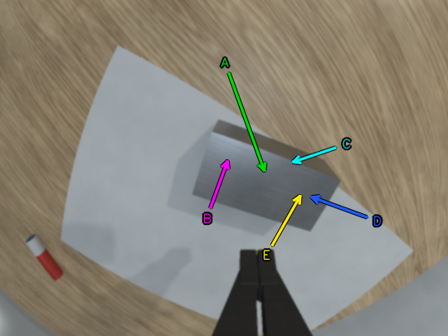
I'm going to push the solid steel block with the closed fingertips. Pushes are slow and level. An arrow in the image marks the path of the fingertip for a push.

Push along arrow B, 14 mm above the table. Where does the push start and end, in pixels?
From (210, 207) to (227, 161)

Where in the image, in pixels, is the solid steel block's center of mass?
(265, 174)

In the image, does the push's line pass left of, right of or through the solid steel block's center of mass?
Left of it

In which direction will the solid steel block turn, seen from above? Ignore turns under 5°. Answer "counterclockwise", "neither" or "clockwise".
clockwise
